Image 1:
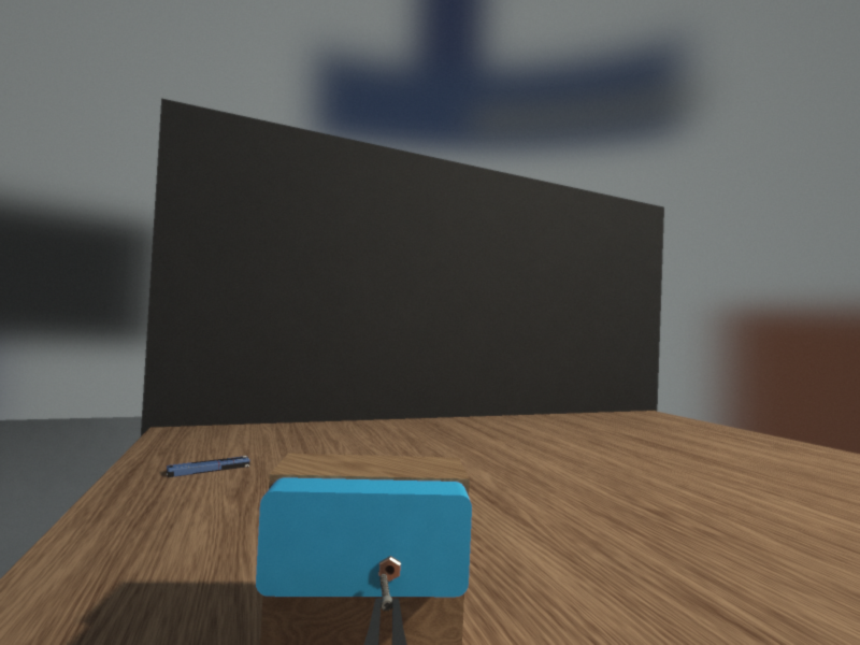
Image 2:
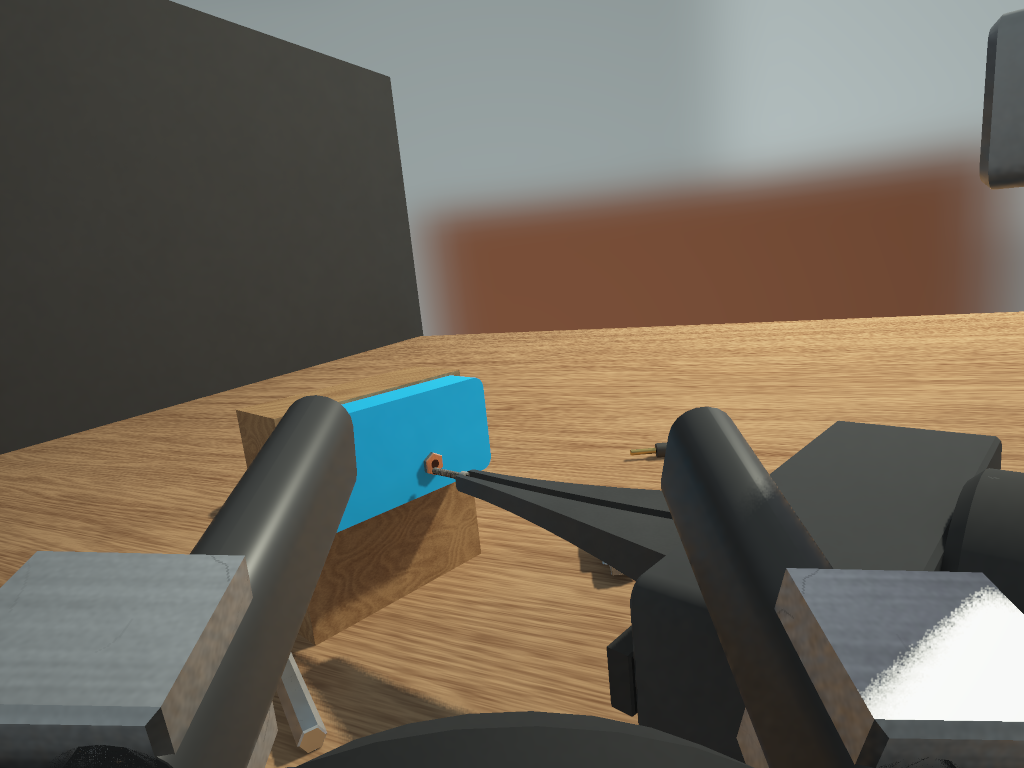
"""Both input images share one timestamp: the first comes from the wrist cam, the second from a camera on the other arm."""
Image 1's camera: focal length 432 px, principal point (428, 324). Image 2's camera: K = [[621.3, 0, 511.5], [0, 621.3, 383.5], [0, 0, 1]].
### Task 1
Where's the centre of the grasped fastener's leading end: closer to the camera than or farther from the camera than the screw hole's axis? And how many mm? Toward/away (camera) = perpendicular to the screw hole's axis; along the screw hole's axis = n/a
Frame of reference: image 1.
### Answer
Farther, 1.8 mm

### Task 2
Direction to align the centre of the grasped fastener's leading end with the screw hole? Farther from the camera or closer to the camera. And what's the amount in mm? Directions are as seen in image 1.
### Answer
Closer, 1.8 mm

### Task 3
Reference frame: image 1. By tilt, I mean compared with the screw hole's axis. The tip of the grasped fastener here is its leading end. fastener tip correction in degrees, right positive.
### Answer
6

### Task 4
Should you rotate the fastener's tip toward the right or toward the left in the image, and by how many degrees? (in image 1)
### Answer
Toward the right, 6°

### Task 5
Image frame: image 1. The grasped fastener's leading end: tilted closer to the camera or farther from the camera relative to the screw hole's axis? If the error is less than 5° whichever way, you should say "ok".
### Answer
ok
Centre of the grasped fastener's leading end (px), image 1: (383, 577)
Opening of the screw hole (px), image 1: (389, 570)
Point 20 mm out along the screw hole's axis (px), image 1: (388, 599)
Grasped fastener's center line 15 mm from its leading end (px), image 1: (386, 600)
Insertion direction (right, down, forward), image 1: [-0.07, 0.02, 1.00]
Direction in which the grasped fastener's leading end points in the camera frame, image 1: [-0.18, -0.01, 0.98]
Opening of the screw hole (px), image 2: (435, 464)
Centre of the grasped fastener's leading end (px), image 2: (434, 470)
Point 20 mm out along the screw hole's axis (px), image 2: (466, 472)
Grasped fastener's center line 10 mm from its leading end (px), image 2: (451, 474)
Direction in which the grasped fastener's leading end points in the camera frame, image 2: [-0.79, -0.07, 0.61]
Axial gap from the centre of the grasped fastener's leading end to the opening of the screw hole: 2.1 mm
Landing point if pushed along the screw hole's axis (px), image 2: (431, 469)
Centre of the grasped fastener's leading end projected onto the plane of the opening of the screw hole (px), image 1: (383, 574)

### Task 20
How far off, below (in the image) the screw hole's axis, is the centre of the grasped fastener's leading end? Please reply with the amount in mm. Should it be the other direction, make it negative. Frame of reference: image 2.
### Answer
2.8

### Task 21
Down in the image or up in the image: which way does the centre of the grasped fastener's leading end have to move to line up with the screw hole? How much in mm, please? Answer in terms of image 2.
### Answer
Up, 2.8 mm

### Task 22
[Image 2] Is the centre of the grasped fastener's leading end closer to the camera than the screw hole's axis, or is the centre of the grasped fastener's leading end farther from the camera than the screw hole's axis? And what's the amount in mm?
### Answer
Closer, 1.3 mm

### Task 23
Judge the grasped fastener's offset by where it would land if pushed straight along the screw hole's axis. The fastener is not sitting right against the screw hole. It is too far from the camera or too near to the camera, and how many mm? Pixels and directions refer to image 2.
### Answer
Too near to the camera, by 1.3 mm.
